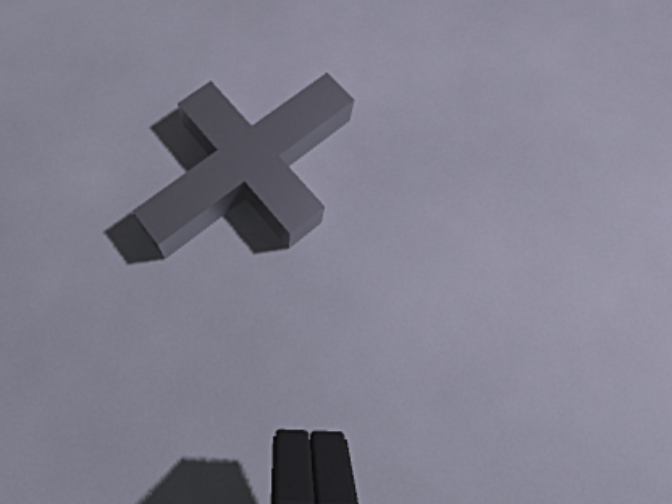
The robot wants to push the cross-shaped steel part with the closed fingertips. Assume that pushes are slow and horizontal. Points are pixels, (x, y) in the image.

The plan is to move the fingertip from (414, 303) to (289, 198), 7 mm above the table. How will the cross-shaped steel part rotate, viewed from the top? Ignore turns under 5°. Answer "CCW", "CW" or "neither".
neither
